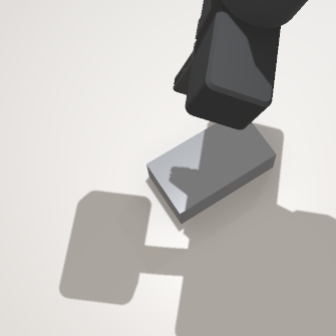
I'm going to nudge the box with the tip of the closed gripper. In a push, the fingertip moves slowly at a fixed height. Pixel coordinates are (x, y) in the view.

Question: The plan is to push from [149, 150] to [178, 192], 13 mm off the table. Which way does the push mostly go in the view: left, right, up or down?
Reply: down

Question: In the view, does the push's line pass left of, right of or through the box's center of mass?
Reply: Left of it

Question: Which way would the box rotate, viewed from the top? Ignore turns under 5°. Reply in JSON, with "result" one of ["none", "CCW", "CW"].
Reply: {"result": "CCW"}
